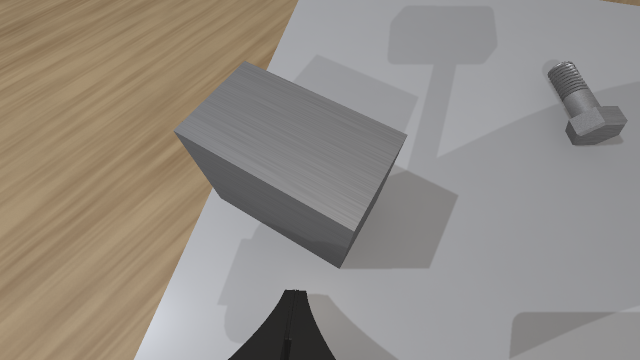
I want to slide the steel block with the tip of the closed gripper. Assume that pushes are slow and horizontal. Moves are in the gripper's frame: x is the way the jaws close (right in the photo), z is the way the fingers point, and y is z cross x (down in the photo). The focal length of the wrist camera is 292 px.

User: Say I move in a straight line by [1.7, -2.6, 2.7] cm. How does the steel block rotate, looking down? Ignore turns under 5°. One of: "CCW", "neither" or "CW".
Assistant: CCW
